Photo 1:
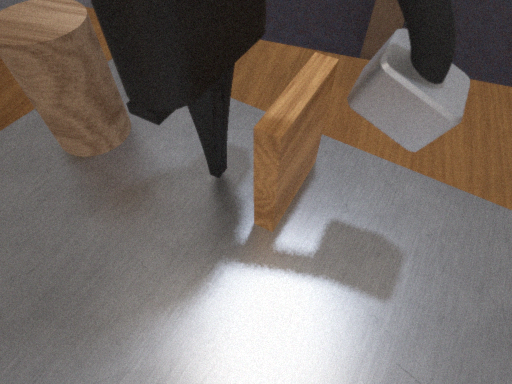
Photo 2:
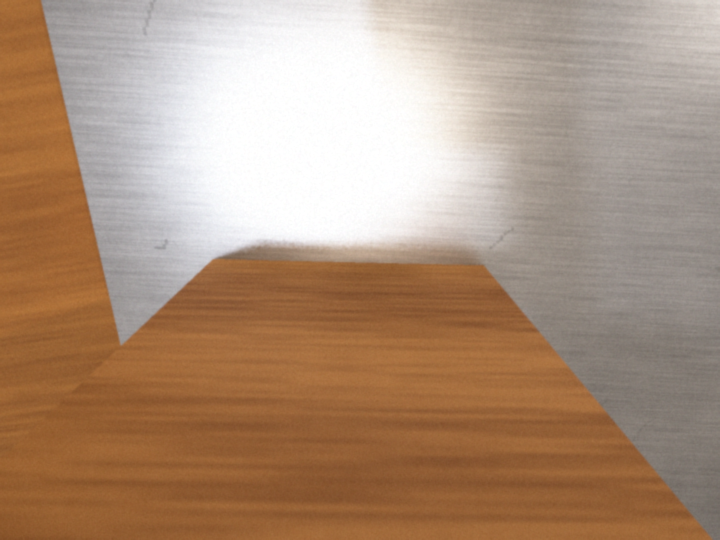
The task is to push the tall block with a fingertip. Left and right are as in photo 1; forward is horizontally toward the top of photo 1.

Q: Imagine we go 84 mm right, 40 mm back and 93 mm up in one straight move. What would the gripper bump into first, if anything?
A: The tall block
